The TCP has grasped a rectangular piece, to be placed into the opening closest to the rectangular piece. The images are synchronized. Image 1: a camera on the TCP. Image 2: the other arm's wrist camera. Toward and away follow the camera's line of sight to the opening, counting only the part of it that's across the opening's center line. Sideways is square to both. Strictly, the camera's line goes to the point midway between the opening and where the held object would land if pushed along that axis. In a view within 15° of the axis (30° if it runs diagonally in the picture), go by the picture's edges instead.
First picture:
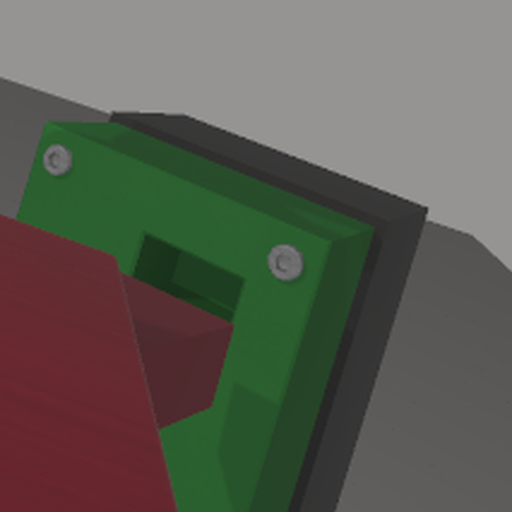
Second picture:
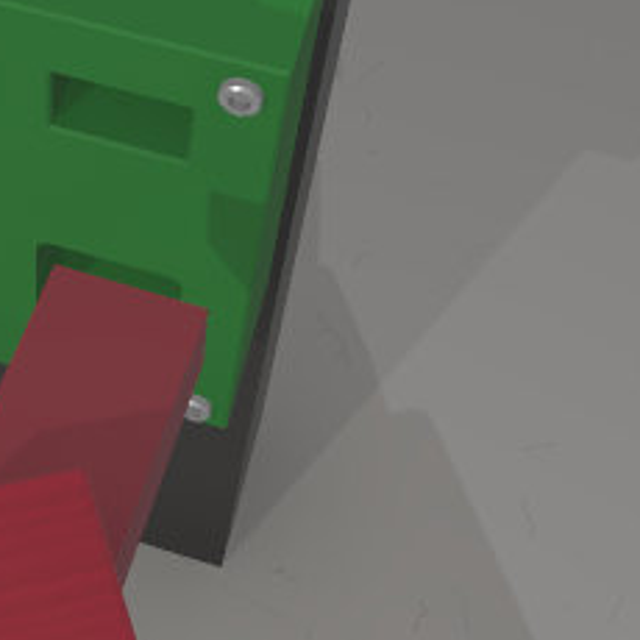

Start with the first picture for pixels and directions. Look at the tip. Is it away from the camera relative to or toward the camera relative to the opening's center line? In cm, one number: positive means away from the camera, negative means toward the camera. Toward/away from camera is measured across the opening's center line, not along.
-0.8
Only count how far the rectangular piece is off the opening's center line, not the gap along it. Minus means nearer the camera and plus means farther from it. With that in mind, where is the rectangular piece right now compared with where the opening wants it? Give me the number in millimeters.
-8 mm
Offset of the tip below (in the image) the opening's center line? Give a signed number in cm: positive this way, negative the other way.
0.5
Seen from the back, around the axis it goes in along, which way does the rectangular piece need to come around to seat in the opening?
Clockwise
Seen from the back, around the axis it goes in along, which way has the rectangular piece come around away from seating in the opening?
Counterclockwise
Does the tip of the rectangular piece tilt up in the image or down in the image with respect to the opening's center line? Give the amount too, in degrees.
down, 3°
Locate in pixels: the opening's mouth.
(182, 288)
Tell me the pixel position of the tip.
(162, 335)
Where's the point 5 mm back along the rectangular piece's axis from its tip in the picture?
(145, 340)
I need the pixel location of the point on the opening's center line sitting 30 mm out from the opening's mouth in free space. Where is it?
(94, 317)
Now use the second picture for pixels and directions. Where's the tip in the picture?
(129, 314)
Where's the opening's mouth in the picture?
(118, 119)
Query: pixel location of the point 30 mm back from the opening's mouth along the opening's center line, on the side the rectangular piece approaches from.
(46, 310)
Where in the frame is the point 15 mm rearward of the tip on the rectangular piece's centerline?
(86, 421)
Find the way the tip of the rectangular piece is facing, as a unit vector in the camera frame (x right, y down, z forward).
[0.35, -0.66, 0.67]
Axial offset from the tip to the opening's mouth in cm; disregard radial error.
2.8 cm
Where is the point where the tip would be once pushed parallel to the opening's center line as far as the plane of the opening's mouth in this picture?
(192, 130)
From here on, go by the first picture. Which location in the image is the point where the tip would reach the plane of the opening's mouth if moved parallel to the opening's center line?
(237, 304)
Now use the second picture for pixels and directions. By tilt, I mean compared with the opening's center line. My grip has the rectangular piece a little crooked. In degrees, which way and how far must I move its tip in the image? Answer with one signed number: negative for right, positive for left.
3°
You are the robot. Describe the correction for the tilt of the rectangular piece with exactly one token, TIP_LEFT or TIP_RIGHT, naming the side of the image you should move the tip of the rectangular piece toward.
TIP_LEFT
